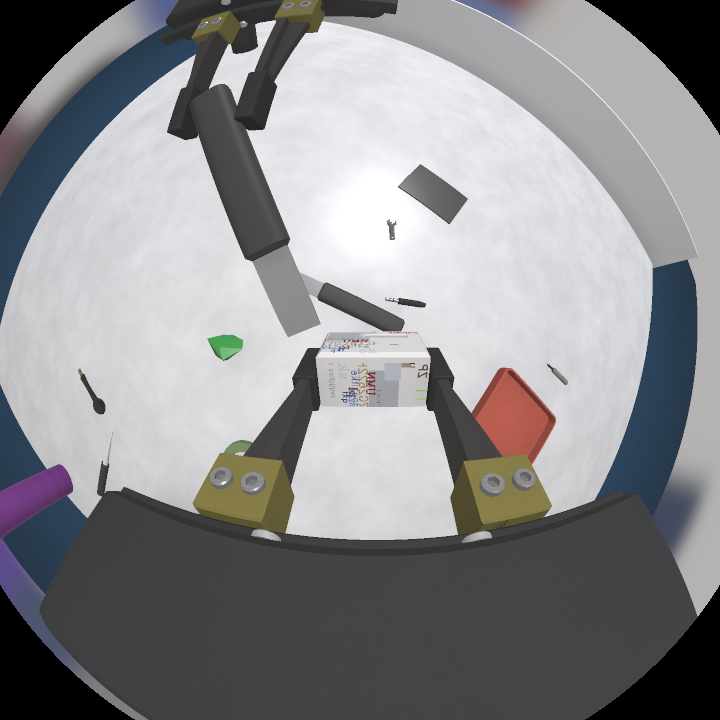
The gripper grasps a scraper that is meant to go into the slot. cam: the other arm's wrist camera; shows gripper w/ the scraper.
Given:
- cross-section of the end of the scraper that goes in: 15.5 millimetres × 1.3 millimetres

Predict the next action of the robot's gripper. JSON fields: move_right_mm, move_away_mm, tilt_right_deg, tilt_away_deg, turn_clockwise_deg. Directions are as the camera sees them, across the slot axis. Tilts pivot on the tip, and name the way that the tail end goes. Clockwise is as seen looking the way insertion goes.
{"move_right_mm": 33.1, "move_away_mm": -3.7, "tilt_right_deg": 19, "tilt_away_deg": -1, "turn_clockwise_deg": 5}
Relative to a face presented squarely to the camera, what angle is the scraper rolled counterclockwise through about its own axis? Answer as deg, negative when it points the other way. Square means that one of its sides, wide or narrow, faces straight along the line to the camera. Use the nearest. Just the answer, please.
-16
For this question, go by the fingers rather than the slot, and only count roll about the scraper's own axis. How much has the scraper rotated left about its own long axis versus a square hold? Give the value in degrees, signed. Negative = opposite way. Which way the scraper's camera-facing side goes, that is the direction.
-6
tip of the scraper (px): (304, 330)
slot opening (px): (385, 335)
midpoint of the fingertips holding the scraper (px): (213, 128)
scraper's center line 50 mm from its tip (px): (255, 219)
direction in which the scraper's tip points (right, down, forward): [0.35, 0.85, 0.39]
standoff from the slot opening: 2.6 mm
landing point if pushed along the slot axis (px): (304, 336)
